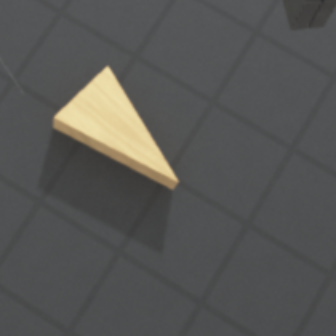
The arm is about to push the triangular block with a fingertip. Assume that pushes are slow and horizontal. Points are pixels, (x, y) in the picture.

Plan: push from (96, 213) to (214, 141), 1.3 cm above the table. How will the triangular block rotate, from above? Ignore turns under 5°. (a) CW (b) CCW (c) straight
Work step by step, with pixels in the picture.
In the picture, it goes mostly right.
The center of mass is at (111, 126).
The push's line passes below the center of mass.
Pushing right, below the center of mass, turns it counterclockwise.
Answer: b
